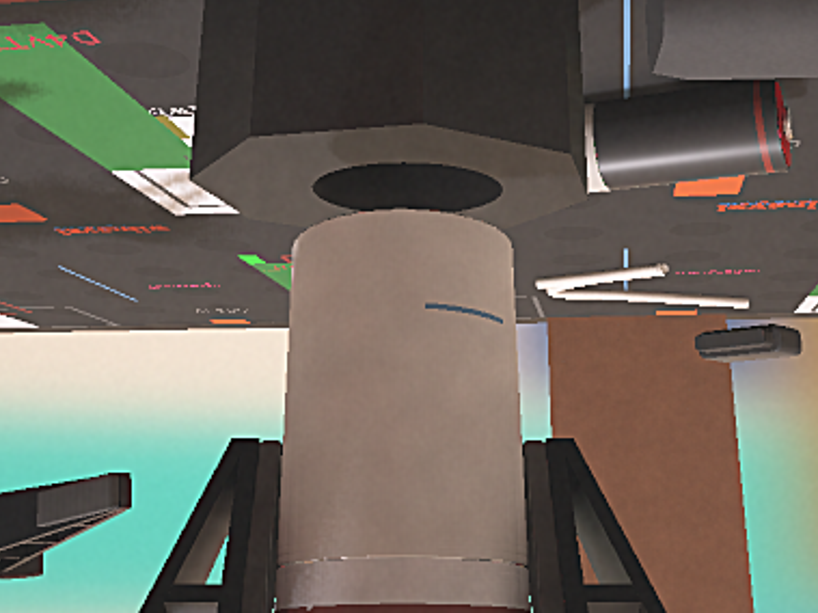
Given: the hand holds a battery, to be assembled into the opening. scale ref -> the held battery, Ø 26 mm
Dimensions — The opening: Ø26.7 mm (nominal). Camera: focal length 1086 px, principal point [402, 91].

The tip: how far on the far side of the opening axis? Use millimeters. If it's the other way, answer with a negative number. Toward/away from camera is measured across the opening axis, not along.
-19

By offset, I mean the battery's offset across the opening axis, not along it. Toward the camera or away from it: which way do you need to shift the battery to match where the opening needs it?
Away

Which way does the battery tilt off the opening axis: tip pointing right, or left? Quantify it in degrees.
left, 1°

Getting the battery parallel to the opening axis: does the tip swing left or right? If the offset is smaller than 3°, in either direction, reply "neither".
neither

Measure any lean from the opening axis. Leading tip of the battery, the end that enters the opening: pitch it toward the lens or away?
Toward the lens

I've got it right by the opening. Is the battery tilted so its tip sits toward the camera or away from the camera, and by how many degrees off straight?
Tip away from the camera, 8°

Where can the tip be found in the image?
[402, 248]

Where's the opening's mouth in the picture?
[407, 190]

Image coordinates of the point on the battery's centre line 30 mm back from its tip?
[402, 516]

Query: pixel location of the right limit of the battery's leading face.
[511, 248]

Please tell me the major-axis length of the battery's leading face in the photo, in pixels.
217 px

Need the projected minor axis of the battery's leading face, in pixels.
78 px

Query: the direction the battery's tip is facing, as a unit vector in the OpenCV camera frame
[0.00, -0.88, 0.48]

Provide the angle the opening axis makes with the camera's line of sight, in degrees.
74°

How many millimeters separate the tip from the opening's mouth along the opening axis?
13 mm

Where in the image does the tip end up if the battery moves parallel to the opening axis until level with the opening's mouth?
[403, 147]

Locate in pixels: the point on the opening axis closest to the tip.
[406, 281]

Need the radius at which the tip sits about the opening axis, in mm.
19 mm
